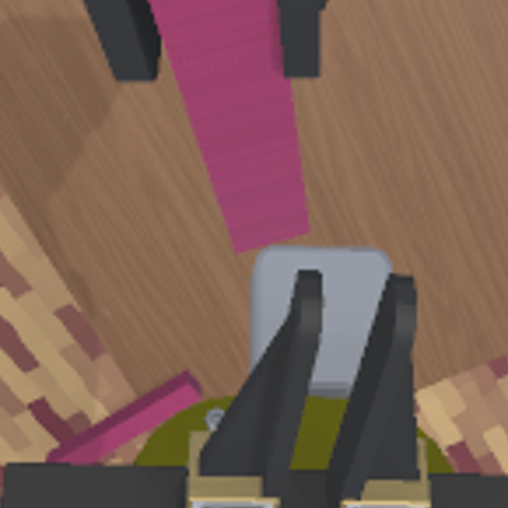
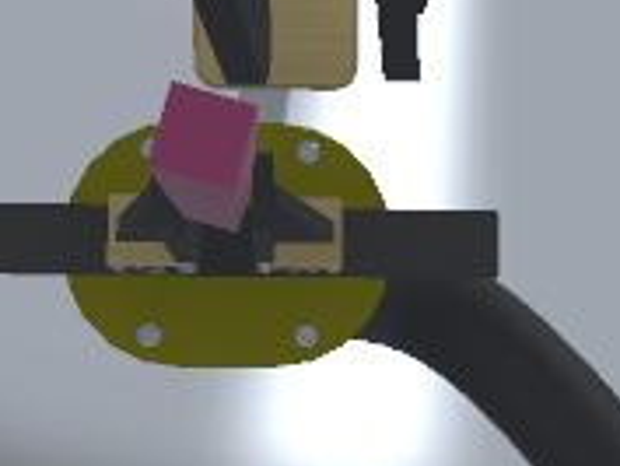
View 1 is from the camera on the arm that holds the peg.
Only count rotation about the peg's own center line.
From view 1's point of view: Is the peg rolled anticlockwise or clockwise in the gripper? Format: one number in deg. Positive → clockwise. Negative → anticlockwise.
-15
